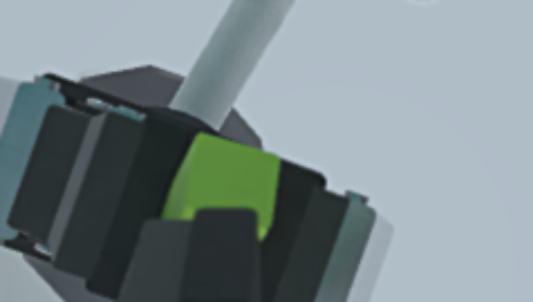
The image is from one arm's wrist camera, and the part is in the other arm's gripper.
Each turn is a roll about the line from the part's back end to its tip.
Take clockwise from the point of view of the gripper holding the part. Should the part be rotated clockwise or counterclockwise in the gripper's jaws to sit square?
counterclockwise
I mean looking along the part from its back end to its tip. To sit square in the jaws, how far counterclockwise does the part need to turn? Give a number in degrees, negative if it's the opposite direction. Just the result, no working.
+6
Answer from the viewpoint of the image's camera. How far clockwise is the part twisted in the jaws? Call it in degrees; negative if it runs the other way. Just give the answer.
-6
